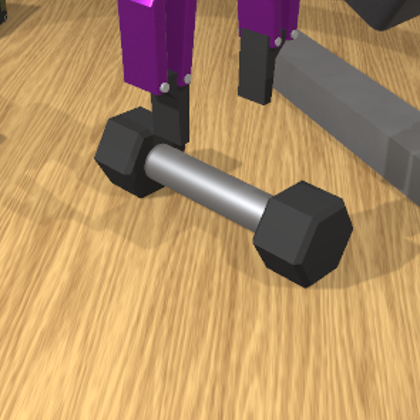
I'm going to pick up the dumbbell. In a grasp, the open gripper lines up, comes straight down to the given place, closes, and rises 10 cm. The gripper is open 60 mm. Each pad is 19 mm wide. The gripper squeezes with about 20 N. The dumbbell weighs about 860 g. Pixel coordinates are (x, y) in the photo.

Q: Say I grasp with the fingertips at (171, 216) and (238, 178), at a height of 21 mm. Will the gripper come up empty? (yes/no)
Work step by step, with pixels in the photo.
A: Way in: clear.
The fingers overlap it by 14 mm from their tips.
Width at the pads: 23 mm
Once gripped, the pads press on it head-on.
Weight: about 860 g
Center of mass: (216, 190), 1 mm horizontally from the middle of where it's gripped
The pads can hold that.
Answer: no
